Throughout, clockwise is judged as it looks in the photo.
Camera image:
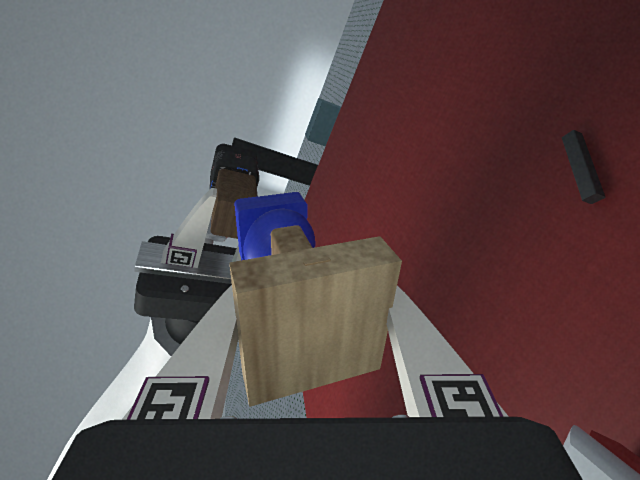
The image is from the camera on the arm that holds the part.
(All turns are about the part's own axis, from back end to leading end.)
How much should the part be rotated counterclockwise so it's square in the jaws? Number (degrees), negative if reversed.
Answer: 2
